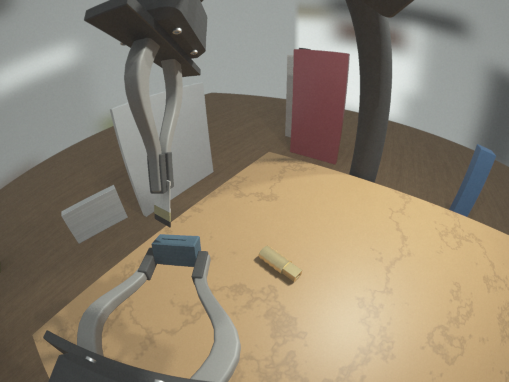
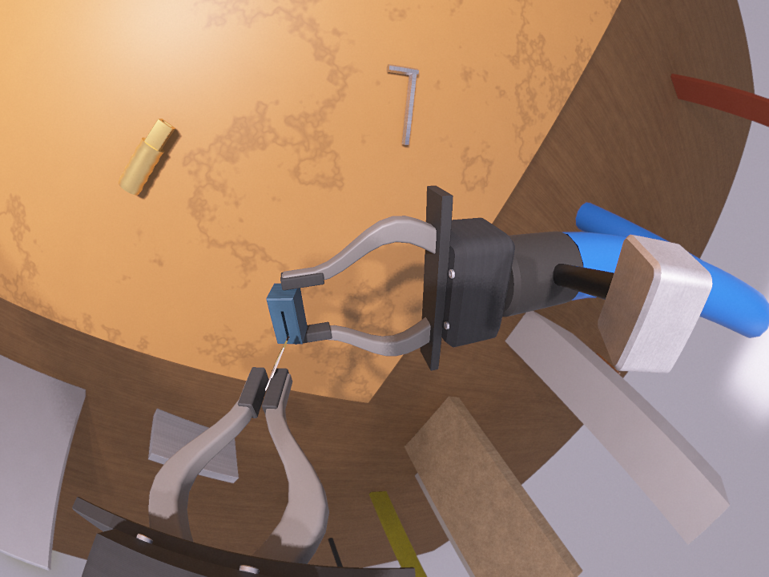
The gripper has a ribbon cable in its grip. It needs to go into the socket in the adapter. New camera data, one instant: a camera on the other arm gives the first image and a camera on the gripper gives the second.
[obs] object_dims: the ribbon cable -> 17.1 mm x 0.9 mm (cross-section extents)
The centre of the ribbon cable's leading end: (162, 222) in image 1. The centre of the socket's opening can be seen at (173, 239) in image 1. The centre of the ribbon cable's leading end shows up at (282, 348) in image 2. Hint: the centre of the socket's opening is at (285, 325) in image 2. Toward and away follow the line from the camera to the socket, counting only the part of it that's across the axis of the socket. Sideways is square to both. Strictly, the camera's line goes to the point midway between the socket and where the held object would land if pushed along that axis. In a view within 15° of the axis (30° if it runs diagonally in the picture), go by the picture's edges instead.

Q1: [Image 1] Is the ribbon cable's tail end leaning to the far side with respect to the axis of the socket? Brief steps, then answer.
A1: Tip at (162, 222)
10 mm back along its center line: (161, 208)
If it were straight, that would be at (160, 208)
The difference has a component of 0.3 px to the near side
At about 0.48 px/mm, that's 0.3 / 0.48 = 0.6 mm
Its tail end leans asin(0.6 / 10) = 3° that way, so its tip points to the far side
=> No
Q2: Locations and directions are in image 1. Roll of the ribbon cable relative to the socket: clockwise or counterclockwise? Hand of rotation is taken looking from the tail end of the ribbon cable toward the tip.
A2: Clockwise
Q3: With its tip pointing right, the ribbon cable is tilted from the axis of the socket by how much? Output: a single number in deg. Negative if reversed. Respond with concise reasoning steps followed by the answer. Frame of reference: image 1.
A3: Tip at (162, 222)
10 mm back along its center line: (161, 208)
If it were straight, that would be at (160, 208)
The difference has a component of 1.5 px right
At about 1.55 px/mm, that's 1.5 / 1.55 = 1.0 mm
Its tail end leans asin(1.0 / 10) = 6° that way, so its tip points left
=> -6
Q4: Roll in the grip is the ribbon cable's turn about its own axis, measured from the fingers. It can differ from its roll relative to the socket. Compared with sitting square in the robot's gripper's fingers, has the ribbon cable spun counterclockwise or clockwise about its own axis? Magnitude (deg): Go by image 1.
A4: 31° clockwise
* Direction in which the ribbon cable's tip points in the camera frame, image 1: [-0.12, 0.96, 0.27]
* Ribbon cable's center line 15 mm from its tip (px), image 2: (275, 366)
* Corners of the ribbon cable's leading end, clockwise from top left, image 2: (288, 335), (289, 336), (277, 360), (276, 359)
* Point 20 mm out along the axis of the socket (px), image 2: (275, 351)
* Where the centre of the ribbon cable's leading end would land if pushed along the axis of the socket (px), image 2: (287, 334)
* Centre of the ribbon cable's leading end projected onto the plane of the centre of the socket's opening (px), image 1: (165, 239)
